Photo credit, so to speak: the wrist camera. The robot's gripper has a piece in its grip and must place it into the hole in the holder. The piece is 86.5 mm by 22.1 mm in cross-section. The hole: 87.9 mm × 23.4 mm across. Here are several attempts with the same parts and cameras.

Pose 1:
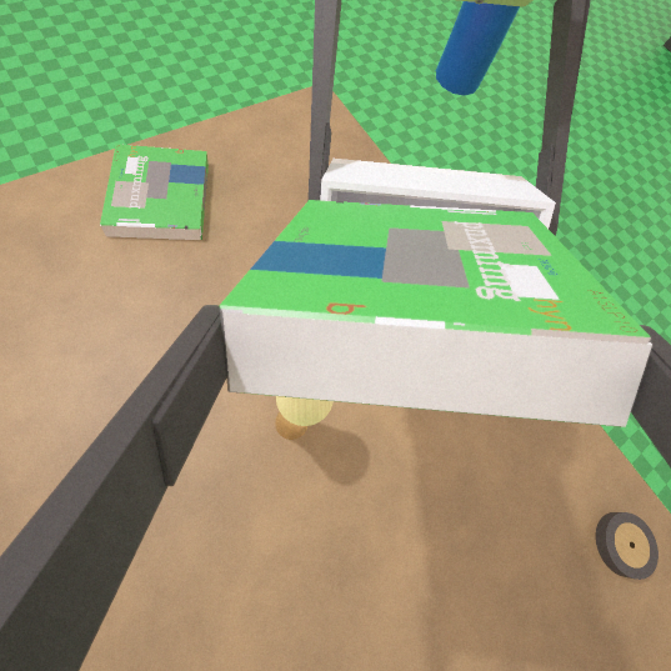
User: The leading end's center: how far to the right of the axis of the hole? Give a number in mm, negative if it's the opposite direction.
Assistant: -6.8
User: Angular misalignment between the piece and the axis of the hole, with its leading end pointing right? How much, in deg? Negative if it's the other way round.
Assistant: +3
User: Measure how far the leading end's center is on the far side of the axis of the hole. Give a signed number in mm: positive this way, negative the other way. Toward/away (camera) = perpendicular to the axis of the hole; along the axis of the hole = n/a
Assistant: -4.4
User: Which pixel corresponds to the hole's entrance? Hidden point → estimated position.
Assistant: [432, 228]
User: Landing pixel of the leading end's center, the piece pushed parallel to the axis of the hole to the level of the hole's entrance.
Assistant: [414, 223]
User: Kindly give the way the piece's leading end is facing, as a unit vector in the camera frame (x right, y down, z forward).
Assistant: [0.10, -0.39, 0.92]
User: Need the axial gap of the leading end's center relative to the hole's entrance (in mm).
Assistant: 11.7

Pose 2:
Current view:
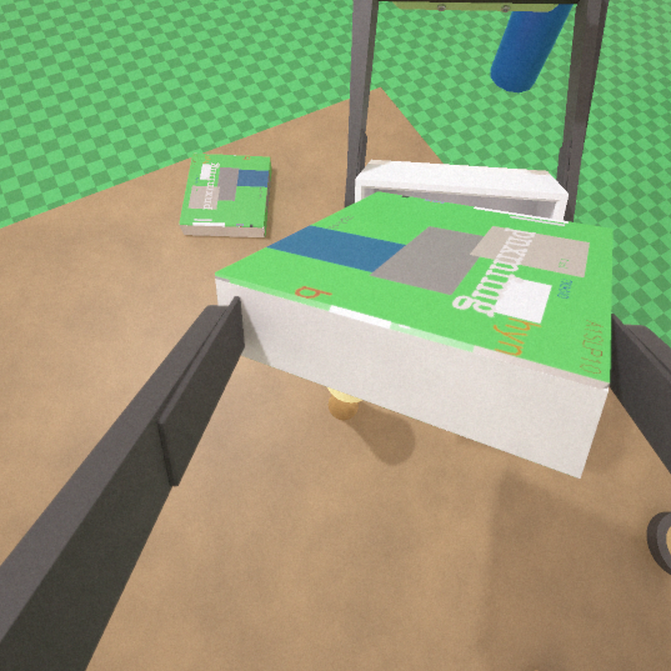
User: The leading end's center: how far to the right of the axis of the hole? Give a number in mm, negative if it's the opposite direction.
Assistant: +9.7
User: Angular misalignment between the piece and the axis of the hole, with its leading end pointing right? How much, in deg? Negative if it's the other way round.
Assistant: +17
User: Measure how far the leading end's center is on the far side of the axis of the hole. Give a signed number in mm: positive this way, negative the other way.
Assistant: -5.5
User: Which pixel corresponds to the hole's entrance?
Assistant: [454, 219]
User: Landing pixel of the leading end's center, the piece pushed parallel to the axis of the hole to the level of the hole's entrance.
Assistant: [474, 205]
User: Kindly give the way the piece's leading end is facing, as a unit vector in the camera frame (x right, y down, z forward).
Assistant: [0.45, -0.36, 0.82]
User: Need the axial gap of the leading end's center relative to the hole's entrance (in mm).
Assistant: 41.8

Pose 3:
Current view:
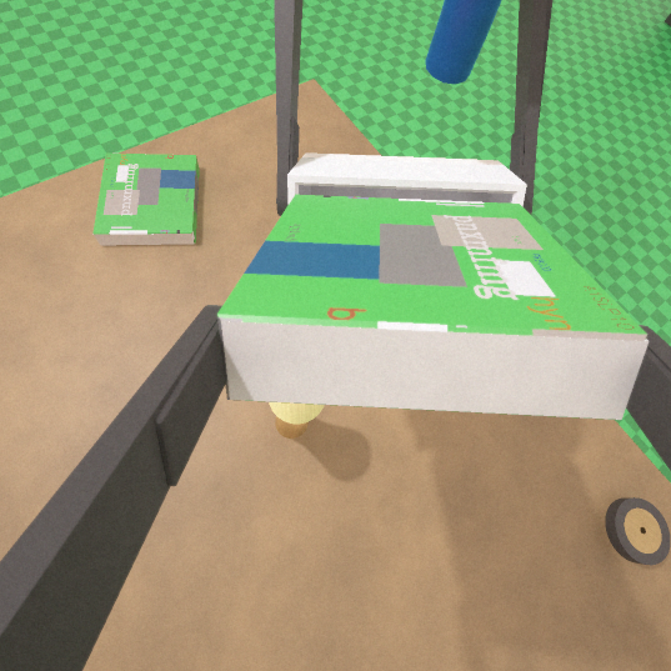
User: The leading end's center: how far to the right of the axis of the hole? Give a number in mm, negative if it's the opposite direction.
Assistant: 0.0
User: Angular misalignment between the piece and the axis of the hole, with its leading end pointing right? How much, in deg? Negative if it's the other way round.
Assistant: 0
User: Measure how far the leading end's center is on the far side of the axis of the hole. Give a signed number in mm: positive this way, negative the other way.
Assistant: 0.0
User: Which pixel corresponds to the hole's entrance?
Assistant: [403, 217]
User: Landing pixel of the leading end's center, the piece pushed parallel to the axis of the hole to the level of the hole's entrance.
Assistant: [403, 217]
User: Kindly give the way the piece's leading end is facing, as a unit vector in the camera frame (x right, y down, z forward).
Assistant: [0.04, -0.42, 0.91]
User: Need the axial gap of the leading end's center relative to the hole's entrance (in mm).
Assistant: 9.8

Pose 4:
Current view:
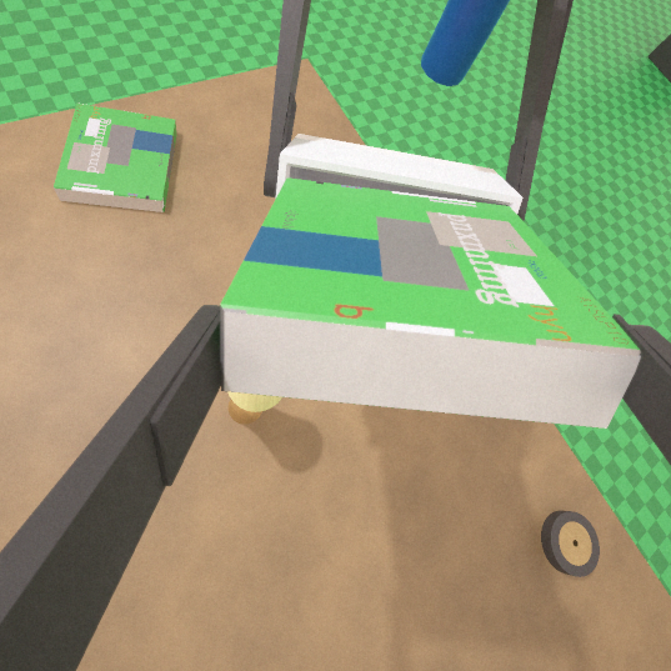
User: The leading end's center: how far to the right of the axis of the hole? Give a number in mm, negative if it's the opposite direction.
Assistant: -0.1
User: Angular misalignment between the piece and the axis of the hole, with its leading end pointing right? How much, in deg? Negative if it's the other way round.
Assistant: -1
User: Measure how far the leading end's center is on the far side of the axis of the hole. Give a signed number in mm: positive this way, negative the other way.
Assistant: +0.1
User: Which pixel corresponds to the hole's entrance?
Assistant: [394, 214]
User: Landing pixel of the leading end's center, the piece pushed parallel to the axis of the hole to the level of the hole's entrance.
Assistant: [394, 215]
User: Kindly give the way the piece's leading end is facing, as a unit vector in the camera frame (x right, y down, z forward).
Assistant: [-0.01, -0.45, 0.89]
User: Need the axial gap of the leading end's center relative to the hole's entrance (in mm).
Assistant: 4.1

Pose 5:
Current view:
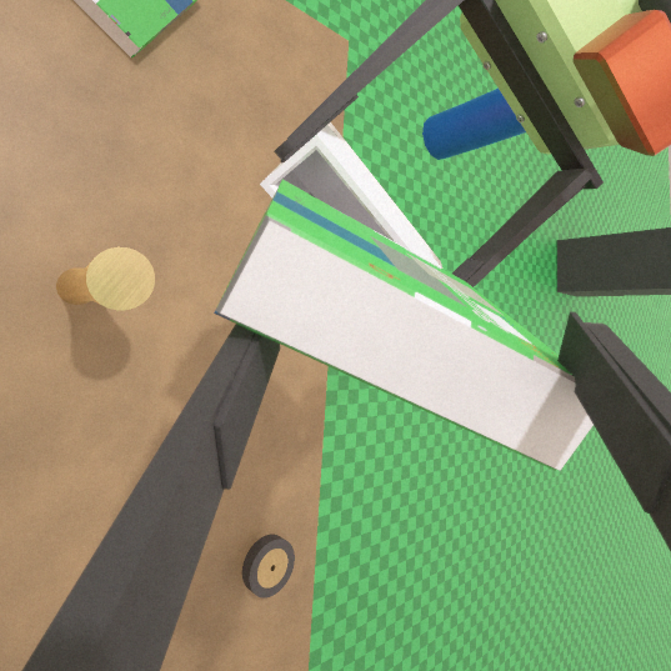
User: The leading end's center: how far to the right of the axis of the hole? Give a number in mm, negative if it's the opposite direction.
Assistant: +2.1
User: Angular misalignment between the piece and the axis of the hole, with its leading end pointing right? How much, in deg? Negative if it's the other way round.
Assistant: -9
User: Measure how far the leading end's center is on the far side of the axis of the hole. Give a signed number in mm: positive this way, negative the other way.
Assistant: -2.3
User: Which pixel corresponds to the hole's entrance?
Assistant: [361, 246]
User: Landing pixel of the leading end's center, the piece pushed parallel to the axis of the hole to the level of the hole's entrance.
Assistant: [366, 242]
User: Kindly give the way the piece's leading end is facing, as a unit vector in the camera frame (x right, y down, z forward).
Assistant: [-0.13, -0.26, 0.96]
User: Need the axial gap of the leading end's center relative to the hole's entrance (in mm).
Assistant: 16.4

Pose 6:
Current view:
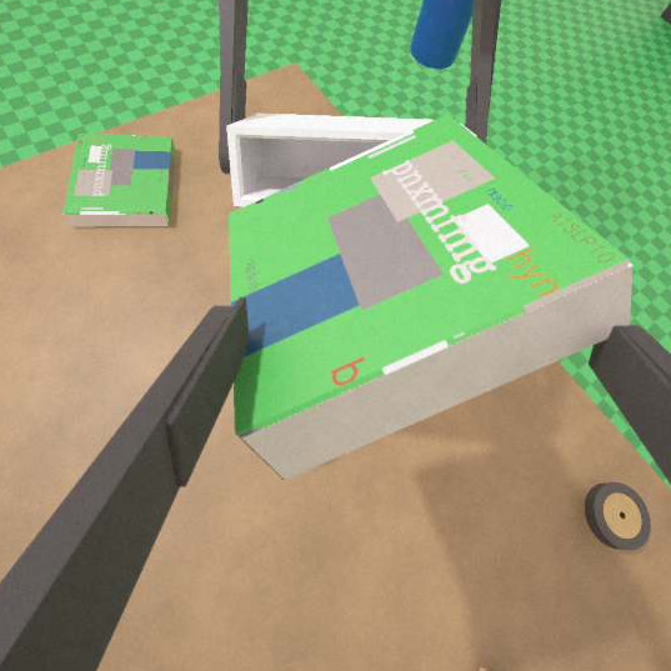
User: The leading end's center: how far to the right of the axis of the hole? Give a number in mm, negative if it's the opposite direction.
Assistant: -0.1
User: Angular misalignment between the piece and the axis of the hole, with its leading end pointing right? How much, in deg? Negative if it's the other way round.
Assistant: -16
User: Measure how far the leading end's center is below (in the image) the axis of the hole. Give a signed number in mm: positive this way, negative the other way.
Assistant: +3.1
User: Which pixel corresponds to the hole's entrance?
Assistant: [349, 172]
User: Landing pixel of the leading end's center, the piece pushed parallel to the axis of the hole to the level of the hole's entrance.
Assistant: [349, 180]
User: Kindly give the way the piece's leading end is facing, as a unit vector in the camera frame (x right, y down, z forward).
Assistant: [-0.24, -0.58, 0.78]
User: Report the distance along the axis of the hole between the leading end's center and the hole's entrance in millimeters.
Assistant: Can't tell exactly from nearly end-on: about 4 to 24 mm. A look from the side would help.
